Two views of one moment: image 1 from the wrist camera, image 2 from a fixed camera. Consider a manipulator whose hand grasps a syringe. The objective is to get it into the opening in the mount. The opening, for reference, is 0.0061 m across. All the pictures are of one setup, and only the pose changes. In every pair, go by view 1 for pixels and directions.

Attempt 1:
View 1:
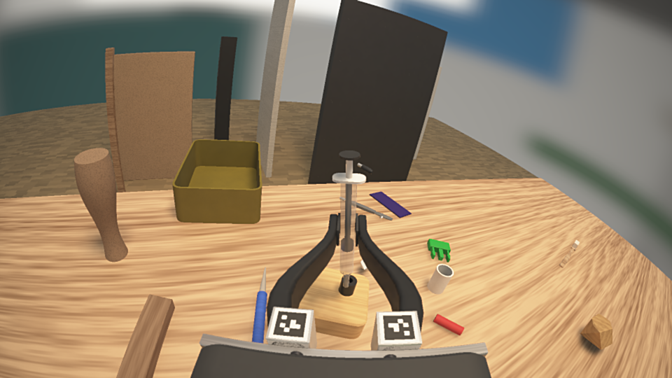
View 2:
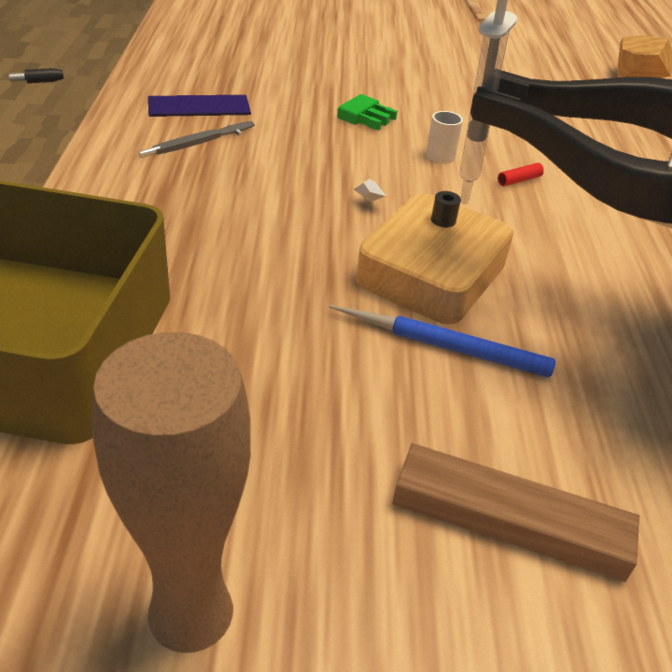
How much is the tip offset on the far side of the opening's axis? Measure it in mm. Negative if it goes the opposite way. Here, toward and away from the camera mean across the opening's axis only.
-10
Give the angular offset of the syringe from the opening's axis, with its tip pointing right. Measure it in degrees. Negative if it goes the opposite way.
10
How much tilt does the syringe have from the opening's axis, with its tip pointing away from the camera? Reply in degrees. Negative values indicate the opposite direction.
3
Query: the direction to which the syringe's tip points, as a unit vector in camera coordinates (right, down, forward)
[0.00, 0.87, 0.49]

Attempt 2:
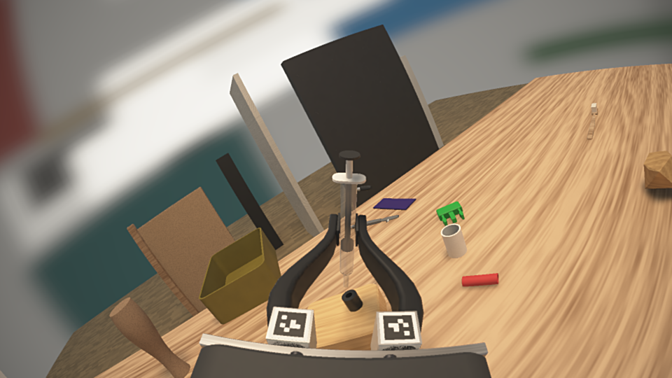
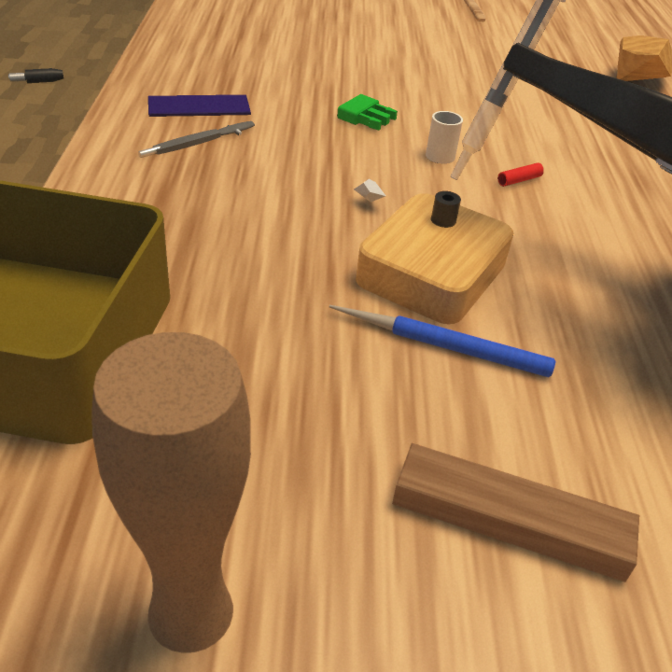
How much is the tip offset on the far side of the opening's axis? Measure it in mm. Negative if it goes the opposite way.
-1
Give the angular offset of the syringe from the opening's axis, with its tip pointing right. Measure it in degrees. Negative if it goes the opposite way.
-21
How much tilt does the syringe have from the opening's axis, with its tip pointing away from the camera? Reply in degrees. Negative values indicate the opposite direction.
19
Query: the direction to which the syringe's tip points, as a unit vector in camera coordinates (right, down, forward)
[0.00, 0.87, 0.49]

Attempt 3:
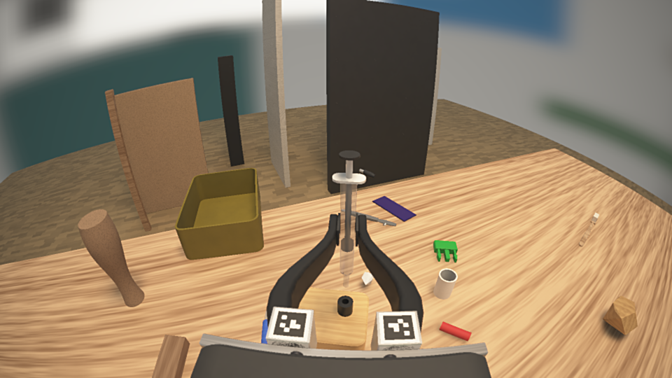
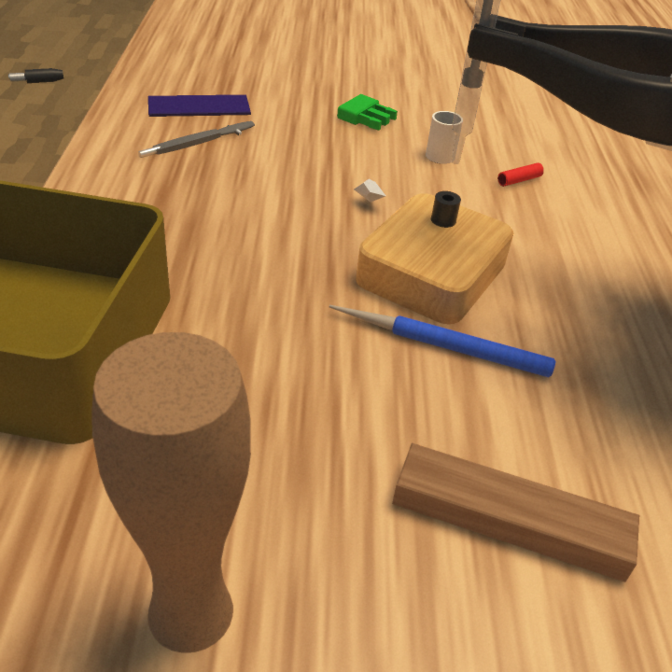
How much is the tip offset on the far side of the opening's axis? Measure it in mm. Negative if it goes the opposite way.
0
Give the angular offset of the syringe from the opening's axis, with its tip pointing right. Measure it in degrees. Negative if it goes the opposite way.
0
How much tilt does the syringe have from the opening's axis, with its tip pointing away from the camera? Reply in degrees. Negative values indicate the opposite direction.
0
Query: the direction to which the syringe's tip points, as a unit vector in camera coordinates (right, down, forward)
[0.00, 0.87, 0.49]

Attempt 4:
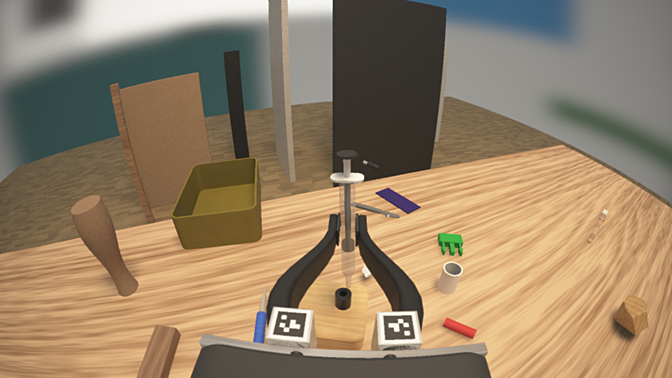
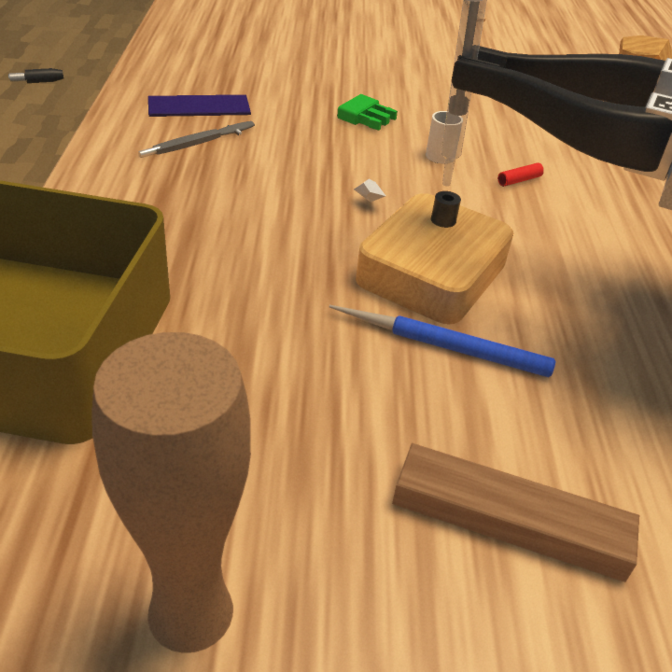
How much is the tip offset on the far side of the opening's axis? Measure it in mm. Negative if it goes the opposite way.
3
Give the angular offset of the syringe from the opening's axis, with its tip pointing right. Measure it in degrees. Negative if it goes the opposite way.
2
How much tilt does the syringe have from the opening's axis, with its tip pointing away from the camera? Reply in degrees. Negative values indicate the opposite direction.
-2
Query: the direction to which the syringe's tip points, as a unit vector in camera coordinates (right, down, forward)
[0.03, 0.88, 0.47]

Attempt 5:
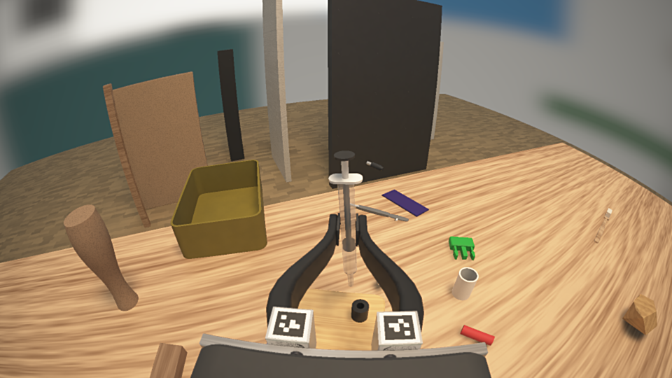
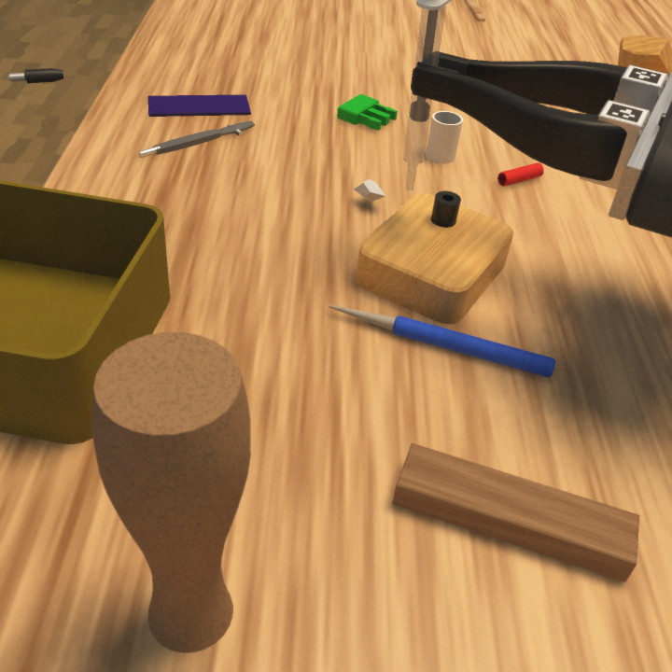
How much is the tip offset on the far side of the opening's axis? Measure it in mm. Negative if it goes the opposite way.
18
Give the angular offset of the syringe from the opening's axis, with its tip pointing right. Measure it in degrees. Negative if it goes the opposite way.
4
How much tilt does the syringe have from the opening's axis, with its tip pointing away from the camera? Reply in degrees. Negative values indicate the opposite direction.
0
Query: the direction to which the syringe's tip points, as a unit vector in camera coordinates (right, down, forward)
[0.06, 0.87, 0.50]

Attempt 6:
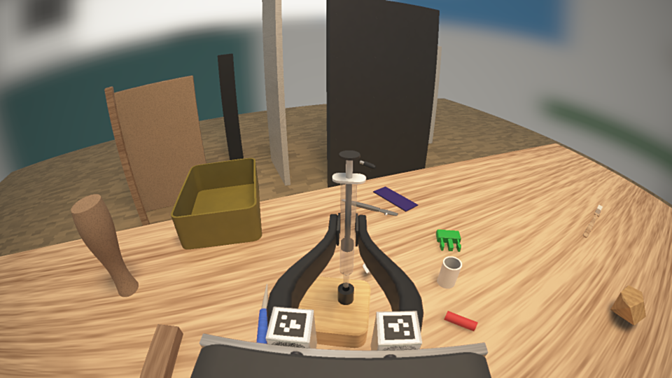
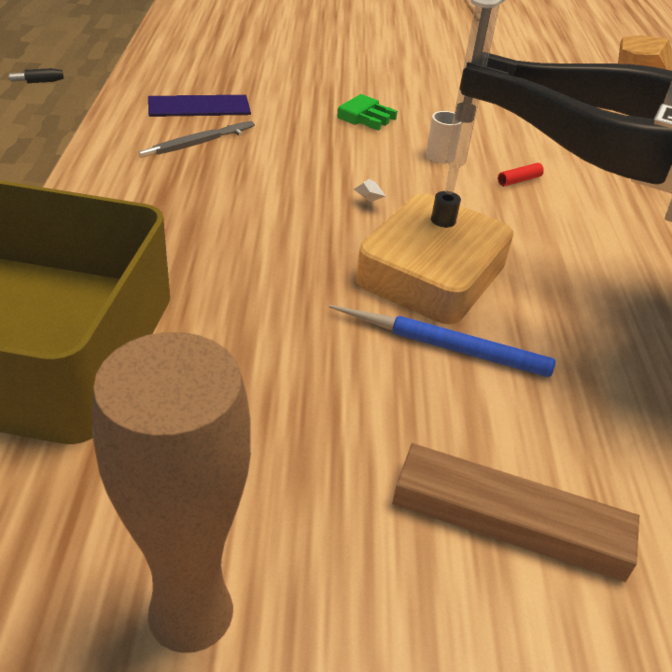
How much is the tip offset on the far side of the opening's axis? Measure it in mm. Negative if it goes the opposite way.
0
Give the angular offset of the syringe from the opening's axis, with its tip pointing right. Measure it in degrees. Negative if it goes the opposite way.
0
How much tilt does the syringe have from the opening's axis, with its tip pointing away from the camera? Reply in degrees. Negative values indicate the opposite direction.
0
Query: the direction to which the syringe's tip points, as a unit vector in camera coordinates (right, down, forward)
[0.00, 0.87, 0.49]
